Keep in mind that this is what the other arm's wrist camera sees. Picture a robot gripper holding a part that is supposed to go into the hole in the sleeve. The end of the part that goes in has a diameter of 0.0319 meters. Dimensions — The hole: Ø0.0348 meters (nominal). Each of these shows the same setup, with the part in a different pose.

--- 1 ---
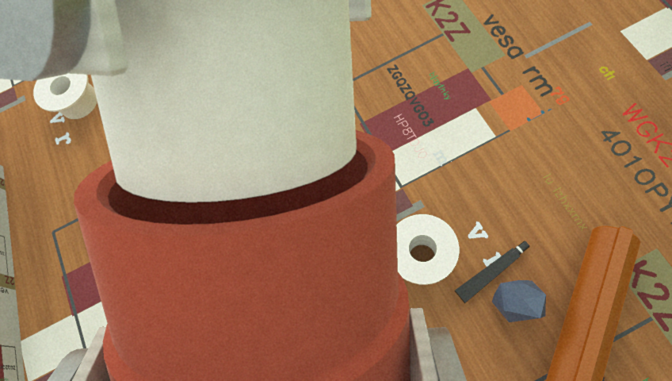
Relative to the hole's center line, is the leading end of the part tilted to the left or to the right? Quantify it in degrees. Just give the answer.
0 degrees
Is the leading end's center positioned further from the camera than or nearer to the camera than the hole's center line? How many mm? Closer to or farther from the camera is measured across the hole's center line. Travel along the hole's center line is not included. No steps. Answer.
0.0 mm
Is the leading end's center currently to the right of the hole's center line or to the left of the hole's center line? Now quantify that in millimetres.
0.0 mm
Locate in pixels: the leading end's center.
(239, 154)
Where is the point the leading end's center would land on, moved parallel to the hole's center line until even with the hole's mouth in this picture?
(241, 164)

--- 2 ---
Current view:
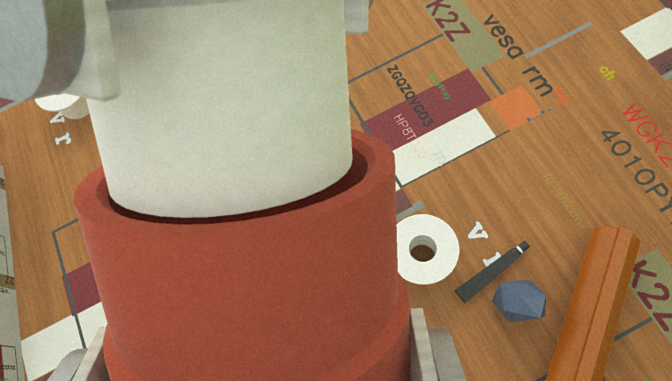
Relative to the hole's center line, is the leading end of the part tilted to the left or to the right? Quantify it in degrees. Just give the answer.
0 degrees
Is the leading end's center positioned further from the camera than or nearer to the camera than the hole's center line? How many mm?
0.9 mm nearer
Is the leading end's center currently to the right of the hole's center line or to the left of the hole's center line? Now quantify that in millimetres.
0.9 mm left
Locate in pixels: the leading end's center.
(234, 166)
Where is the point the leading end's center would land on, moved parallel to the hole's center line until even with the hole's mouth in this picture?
(235, 167)

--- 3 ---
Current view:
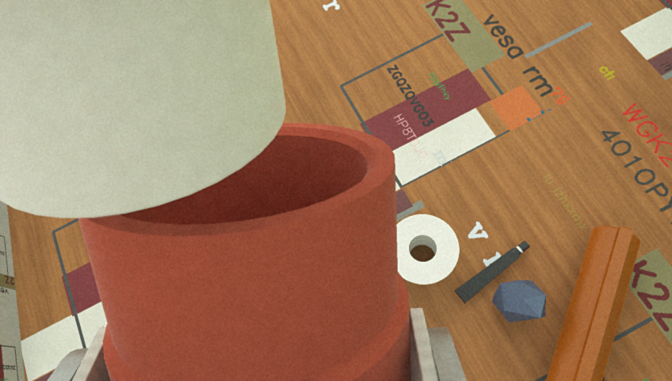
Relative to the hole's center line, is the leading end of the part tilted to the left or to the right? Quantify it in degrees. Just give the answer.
5 degrees right
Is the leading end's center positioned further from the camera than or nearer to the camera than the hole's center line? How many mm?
8.3 mm nearer
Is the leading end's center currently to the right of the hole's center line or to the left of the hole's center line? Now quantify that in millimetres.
10.7 mm left
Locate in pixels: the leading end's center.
(143, 123)
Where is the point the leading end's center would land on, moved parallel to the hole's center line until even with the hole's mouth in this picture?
(159, 199)

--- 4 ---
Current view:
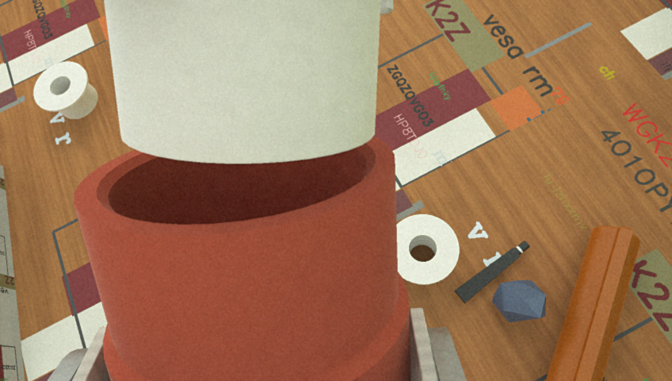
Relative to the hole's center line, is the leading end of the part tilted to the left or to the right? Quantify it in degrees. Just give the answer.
5 degrees left
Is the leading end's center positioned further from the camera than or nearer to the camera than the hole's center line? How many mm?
2.2 mm nearer
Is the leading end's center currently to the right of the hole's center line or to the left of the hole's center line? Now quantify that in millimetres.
2.2 mm right
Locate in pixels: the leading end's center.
(252, 127)
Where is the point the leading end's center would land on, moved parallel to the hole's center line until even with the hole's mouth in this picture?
(258, 167)

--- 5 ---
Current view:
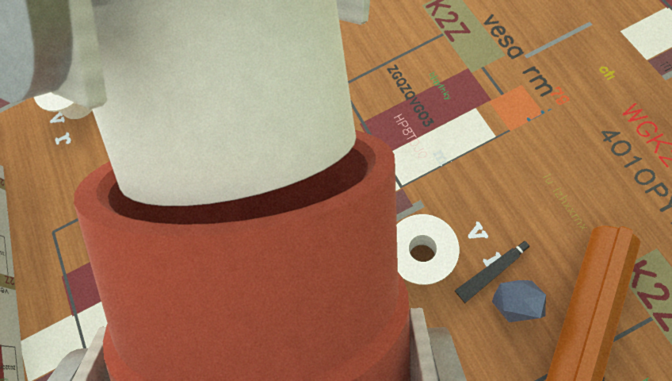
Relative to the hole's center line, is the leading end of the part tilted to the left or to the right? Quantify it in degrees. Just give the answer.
5 degrees right
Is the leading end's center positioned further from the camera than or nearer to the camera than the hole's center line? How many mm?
0.2 mm further
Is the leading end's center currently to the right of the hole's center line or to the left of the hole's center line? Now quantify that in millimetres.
0.1 mm right
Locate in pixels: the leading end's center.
(240, 152)
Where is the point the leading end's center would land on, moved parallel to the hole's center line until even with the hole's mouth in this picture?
(242, 163)

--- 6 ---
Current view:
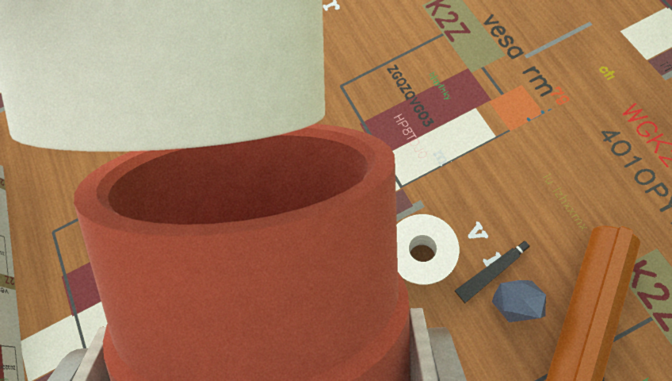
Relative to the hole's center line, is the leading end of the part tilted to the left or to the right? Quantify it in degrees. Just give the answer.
4 degrees left
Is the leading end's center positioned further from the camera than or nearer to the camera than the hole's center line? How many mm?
10.3 mm nearer
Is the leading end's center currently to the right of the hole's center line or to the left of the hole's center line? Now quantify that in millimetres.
6.3 mm left
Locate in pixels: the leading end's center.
(179, 116)
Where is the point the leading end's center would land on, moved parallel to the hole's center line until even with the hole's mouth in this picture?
(194, 199)

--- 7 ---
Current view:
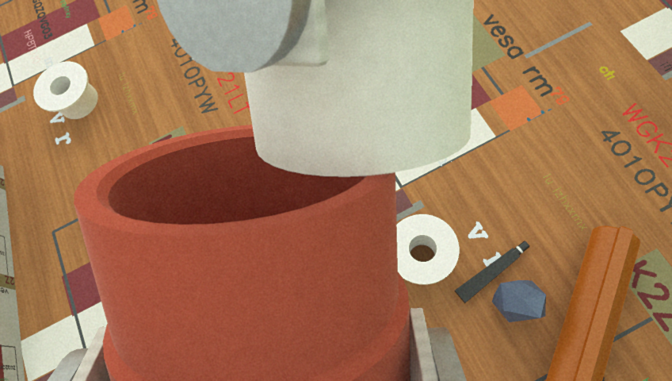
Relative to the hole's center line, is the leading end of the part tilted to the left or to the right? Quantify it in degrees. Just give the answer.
1 degree right
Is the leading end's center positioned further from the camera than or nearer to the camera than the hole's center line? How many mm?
6.5 mm further
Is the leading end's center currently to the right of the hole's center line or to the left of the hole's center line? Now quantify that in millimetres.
17.7 mm right
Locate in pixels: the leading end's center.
(361, 134)
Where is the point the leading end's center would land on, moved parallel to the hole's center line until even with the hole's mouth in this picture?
(362, 139)
